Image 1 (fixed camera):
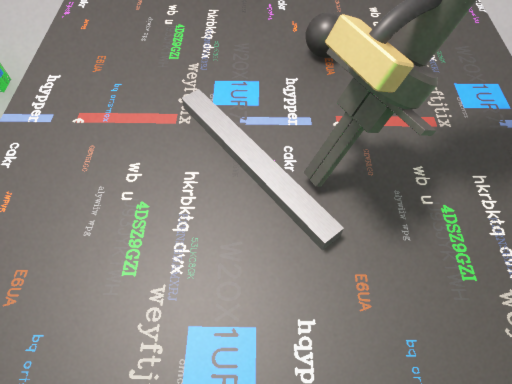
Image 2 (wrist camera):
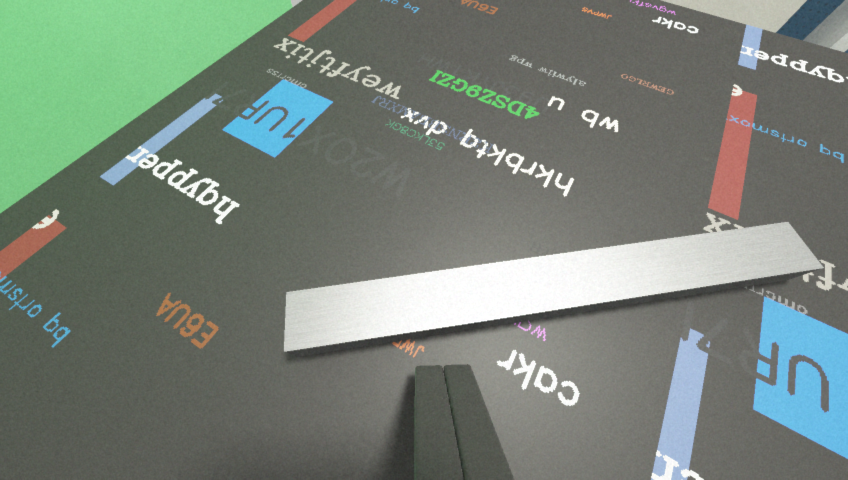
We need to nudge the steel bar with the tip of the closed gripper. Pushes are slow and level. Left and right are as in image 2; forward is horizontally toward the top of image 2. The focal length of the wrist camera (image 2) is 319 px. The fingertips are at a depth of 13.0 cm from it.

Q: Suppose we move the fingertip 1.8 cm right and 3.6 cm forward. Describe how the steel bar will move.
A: It slides, and turns clockwise by about 10° (seen from above).
